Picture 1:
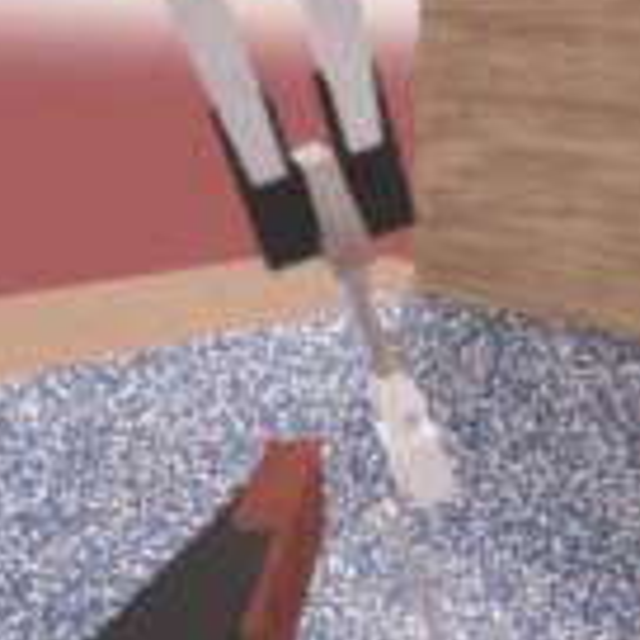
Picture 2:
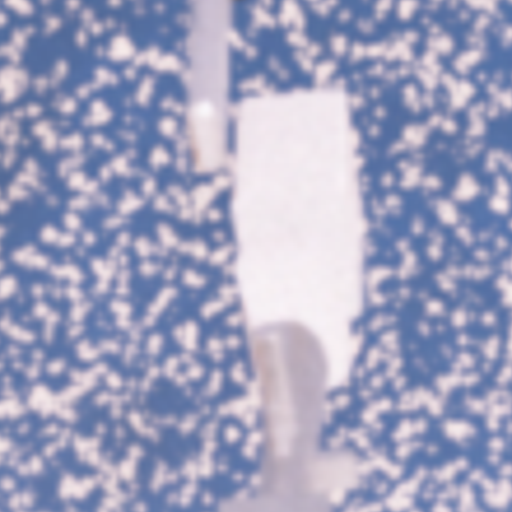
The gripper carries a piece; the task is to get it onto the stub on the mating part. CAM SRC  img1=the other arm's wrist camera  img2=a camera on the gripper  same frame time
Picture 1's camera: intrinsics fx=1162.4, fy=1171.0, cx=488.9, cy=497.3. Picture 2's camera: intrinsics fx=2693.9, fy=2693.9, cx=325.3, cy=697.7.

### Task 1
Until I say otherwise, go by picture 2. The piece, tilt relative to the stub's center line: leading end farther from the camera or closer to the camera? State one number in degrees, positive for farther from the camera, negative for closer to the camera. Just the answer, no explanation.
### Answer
-8
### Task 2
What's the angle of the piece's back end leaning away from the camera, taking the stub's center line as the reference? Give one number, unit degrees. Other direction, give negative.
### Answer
8
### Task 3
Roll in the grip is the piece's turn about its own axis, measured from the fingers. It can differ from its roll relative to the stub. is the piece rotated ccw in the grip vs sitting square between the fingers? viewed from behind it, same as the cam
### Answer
yes
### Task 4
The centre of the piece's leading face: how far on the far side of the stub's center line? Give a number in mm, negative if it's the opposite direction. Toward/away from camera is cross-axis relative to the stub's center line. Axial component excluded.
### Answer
0.5
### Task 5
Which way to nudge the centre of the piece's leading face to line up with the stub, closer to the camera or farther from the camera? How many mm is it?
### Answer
closer, 0.5 mm
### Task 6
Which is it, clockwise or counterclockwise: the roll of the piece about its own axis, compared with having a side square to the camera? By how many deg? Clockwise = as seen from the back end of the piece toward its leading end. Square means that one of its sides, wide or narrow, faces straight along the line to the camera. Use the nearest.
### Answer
counterclockwise, 9 degrees
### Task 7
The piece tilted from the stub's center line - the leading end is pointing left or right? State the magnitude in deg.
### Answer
right, 1 degree
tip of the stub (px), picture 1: (389,505)
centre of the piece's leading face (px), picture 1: (427,487)
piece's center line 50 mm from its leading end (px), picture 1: (330,214)
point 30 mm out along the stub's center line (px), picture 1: (332,342)
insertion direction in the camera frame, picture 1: [0.26, 0.84, 0.47]
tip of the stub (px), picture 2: (205,141)
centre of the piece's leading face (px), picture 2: (301,156)
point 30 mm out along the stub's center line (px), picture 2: (194,351)
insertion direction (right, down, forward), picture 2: [-0.01, -0.60, 0.80]
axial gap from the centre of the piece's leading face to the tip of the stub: 1.0 mm
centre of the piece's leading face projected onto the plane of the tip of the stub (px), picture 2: (301,150)
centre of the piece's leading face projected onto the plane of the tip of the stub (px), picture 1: (428,492)
